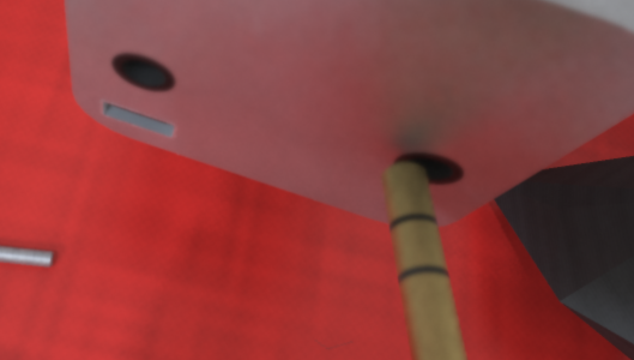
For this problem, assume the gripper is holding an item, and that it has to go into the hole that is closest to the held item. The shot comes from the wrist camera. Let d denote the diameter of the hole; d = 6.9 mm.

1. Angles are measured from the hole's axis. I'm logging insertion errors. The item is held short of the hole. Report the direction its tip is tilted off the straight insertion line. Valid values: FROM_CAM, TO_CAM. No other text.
FROM_CAM

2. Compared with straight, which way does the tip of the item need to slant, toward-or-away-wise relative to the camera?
Toward the camera

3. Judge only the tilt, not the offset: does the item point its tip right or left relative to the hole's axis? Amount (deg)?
Left, 17°

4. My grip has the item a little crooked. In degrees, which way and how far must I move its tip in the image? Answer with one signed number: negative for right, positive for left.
-17°

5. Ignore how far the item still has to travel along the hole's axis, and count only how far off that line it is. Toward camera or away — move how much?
2.1 mm away from the camera.
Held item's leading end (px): (402, 169)
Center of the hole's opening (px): (428, 168)
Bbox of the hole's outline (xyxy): [404, 157, 452, 179]
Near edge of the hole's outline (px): (430, 158)
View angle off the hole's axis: 63°
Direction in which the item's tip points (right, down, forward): [0.01, -0.77, 0.64]
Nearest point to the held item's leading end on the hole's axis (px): (426, 180)
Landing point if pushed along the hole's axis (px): (404, 158)
